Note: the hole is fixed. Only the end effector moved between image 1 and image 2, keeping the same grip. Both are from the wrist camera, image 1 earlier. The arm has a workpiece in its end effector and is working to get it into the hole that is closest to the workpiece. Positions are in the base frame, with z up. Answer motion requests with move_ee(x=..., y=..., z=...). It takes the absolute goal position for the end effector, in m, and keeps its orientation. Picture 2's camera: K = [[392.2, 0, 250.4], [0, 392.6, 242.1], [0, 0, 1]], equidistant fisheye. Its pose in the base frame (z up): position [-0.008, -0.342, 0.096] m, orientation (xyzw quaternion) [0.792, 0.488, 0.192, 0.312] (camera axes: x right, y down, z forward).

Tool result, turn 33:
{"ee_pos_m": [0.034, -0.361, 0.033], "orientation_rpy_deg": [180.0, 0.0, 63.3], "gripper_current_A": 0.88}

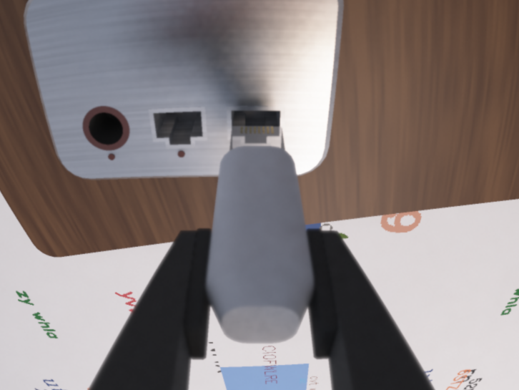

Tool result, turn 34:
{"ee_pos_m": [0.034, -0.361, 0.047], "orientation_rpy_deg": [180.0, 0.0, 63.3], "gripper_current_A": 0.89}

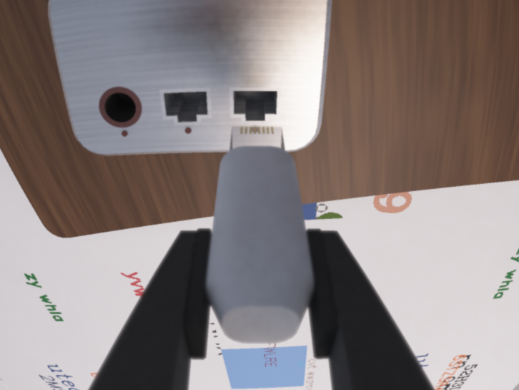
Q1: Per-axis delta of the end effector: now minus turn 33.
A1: [0.000, 0.000, 0.014]
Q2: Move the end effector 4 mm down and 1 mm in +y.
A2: move_ee(x=0.034, y=-0.360, z=0.043)
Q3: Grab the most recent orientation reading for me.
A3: [180.0, 0.0, 63.3]
